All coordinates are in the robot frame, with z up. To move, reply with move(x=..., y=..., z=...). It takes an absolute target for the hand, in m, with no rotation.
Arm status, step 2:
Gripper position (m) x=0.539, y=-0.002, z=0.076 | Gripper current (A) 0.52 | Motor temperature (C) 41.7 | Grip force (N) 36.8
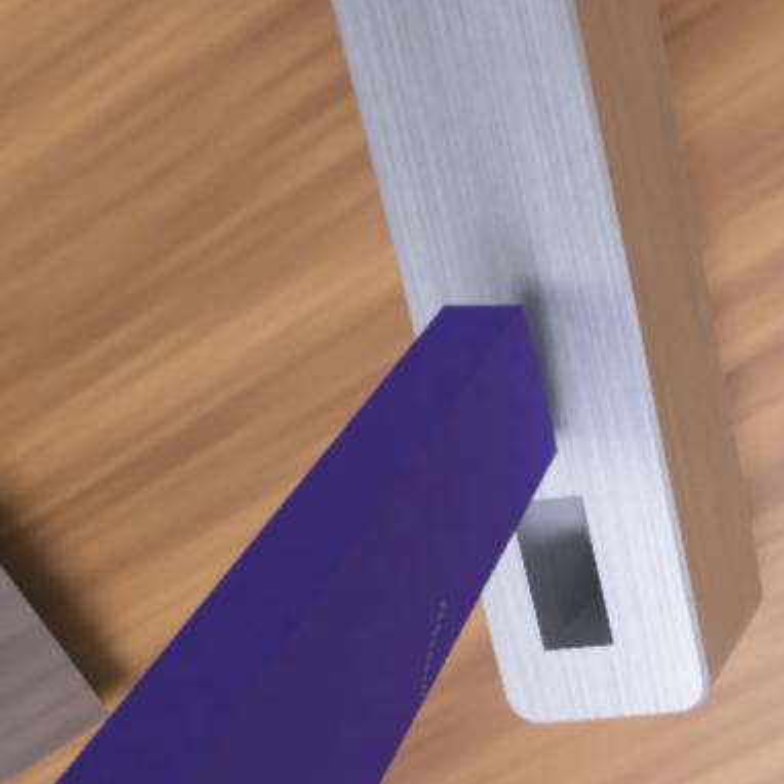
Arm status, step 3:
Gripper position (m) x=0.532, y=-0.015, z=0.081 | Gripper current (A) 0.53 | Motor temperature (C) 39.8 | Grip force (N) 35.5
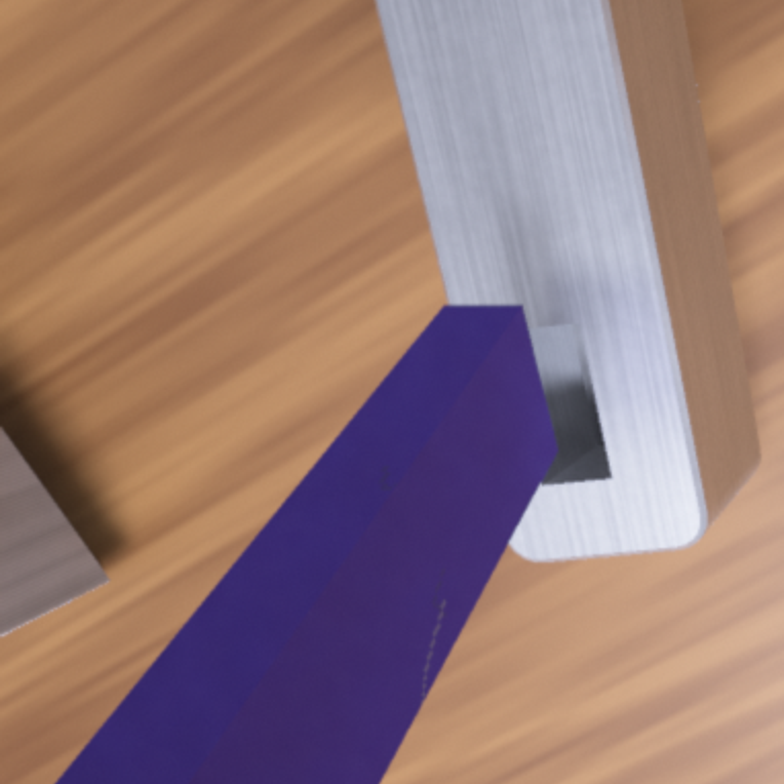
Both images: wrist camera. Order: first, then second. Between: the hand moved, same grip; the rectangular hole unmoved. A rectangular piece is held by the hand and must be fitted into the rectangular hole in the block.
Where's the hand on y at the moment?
-0.015
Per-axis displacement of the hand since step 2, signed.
x=-0.007, y=-0.013, z=0.005
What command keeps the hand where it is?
move(x=0.532, y=-0.015, z=0.081)
